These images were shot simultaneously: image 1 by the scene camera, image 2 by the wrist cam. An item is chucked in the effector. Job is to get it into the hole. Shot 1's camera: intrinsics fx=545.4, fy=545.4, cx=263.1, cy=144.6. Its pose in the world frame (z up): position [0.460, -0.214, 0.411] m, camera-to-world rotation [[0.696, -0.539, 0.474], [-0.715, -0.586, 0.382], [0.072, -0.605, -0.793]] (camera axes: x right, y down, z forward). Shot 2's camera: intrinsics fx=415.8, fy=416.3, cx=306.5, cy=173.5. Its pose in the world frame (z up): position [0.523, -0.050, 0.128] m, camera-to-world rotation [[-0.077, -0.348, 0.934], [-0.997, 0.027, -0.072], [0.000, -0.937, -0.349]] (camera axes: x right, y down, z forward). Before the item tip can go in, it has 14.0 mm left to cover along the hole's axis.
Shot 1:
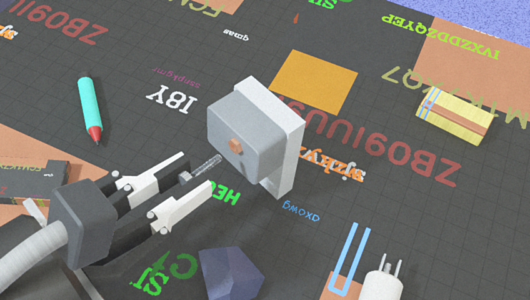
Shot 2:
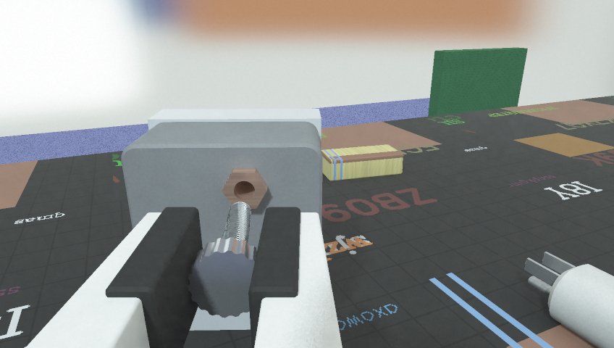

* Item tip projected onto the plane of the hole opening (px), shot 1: (233, 147)
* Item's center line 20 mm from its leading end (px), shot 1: (199, 171)

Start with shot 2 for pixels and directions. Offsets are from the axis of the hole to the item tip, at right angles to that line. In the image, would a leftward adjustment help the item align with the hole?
Yes

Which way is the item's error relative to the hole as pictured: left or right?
Right
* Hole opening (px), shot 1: (233, 147)
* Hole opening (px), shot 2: (244, 190)
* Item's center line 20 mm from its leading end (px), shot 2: (233, 246)
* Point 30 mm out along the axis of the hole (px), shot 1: (202, 168)
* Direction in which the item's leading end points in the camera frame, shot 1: [0.69, -0.51, 0.51]
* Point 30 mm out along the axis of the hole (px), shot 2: (228, 241)
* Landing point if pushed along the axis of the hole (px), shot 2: (246, 191)
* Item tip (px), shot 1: (219, 157)

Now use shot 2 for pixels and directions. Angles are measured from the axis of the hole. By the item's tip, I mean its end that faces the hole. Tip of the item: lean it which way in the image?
Right

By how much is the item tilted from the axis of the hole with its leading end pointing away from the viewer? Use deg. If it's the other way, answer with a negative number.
4

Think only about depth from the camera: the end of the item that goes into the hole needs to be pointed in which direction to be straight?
Toward the camera
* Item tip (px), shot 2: (240, 211)
